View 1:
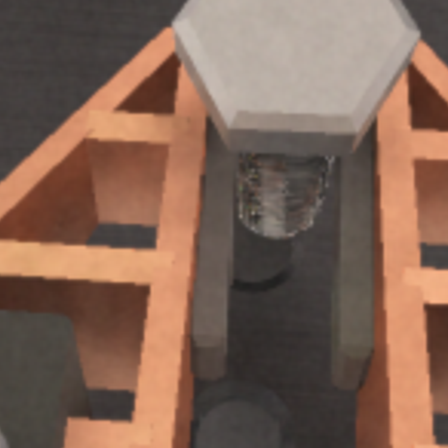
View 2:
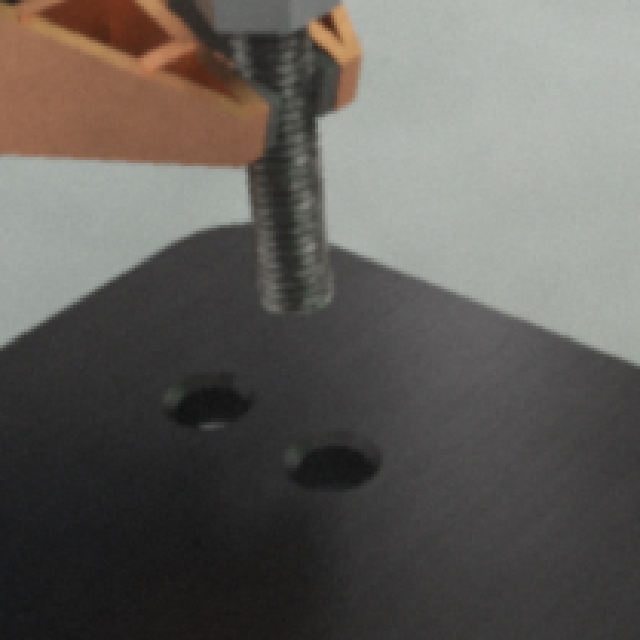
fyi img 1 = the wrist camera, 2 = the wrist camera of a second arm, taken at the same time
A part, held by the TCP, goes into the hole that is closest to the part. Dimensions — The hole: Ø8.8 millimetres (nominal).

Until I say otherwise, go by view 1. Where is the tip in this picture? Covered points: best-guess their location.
(276, 194)
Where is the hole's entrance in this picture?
(251, 237)
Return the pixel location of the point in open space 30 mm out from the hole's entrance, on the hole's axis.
(255, 156)
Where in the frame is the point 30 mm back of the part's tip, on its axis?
(290, 75)
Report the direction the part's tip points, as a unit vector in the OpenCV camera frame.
[0.04, 0.35, 0.93]
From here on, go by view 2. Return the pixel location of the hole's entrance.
(332, 460)
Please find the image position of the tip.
(296, 297)
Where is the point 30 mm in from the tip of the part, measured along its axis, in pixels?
(271, 38)
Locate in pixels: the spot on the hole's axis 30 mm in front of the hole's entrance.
(312, 236)
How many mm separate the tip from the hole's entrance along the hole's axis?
23.0 mm
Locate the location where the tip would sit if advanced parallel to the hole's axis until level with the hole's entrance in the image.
(313, 465)
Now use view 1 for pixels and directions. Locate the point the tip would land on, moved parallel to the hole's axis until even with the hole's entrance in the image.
(270, 250)
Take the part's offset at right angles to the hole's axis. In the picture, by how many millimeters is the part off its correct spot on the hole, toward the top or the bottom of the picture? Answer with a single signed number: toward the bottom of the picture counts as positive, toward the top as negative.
+1.4 mm
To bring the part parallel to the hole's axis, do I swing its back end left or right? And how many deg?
0°
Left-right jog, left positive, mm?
1.9 mm
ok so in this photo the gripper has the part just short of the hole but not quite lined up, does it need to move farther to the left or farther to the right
farther to the left
